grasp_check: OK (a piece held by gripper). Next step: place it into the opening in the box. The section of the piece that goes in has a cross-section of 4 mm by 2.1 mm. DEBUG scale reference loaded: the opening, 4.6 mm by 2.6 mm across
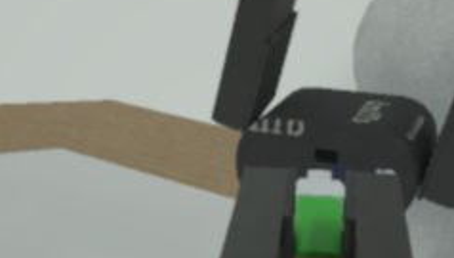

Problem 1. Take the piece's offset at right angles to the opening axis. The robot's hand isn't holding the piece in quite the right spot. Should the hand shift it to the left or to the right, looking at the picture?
It should shift it to the left.
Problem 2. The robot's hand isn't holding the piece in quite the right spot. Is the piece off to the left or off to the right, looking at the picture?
It's off to the right.
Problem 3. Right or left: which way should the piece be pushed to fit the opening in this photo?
It should be pushed to the left.
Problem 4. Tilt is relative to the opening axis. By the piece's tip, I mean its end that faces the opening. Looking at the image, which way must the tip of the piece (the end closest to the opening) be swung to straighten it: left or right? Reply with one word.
right
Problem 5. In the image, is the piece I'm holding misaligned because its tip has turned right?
No
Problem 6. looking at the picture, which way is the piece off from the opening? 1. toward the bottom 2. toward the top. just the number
1
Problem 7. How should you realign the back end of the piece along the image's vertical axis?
Tilt it up
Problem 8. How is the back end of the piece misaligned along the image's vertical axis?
Tilted down
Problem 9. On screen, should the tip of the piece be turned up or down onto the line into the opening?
down
